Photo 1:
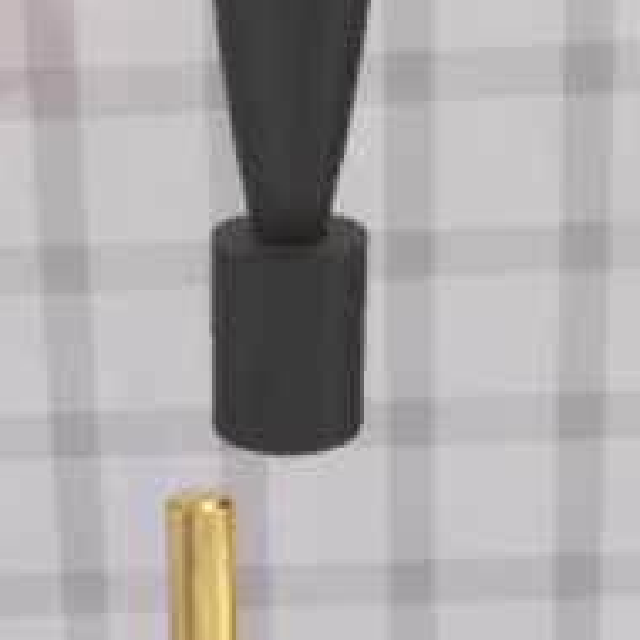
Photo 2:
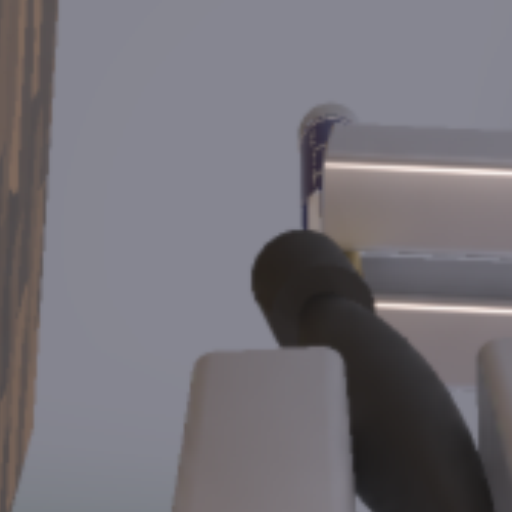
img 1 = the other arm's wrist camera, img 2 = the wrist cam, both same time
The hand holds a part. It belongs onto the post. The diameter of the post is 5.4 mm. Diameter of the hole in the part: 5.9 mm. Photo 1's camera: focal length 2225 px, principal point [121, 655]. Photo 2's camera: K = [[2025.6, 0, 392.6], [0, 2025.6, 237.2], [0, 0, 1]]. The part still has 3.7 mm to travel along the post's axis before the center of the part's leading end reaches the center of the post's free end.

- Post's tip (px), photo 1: [199, 495]
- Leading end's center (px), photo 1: [287, 426]
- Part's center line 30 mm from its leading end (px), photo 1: [290, 52]
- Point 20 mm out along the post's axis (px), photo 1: [191, 240]
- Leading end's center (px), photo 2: [299, 276]
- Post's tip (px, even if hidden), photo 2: [347, 328]
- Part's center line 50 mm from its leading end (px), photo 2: [386, 418]
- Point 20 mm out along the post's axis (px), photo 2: [351, 382]
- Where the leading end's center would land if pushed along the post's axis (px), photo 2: [299, 268]
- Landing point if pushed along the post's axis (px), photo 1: [288, 471]

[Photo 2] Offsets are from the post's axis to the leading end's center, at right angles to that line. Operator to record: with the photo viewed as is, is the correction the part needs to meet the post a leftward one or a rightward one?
Rightward

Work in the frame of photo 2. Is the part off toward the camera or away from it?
toward

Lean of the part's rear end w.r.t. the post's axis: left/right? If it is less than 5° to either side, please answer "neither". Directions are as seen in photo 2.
Right

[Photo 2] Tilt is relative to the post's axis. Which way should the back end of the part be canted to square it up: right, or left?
It should be canted left.
